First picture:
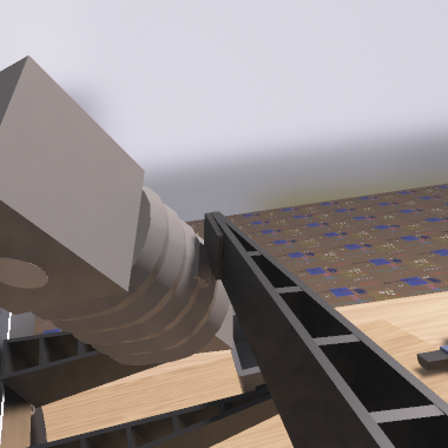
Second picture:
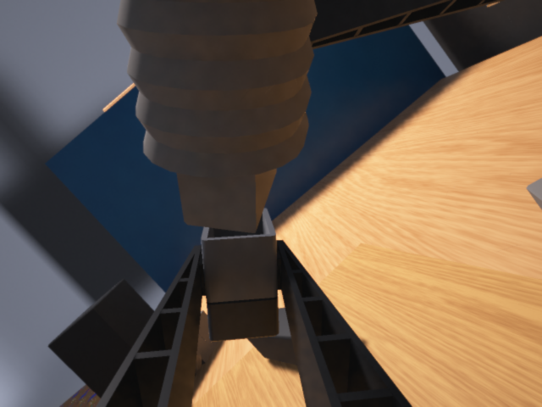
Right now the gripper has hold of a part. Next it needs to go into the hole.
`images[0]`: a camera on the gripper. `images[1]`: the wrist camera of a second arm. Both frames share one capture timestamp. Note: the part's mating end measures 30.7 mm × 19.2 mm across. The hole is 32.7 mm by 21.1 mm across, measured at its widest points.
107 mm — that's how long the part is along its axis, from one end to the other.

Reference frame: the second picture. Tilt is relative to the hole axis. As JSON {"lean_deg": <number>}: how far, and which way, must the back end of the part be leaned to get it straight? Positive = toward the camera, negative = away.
{"lean_deg": -20.6}

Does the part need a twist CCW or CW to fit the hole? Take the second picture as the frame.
It needs a 16.6° twist CCW.

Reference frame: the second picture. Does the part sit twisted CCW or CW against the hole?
It sits twisted 16.6° CW.

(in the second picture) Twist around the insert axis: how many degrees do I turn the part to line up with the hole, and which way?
16.6°, counterclockwise

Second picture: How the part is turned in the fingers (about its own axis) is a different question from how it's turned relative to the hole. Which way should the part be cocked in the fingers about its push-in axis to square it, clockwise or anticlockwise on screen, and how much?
anticlockwise, 16.3°

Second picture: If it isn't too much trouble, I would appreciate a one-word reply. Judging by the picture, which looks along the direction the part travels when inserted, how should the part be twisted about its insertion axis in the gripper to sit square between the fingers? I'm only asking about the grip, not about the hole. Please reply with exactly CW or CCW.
CCW

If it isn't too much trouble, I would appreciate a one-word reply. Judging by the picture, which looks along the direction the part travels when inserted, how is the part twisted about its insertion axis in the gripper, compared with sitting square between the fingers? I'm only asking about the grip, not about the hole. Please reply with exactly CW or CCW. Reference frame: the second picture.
CW

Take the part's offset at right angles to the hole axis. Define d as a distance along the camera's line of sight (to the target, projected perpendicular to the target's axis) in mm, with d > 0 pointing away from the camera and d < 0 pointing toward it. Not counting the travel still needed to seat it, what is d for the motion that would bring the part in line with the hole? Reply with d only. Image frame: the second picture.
28
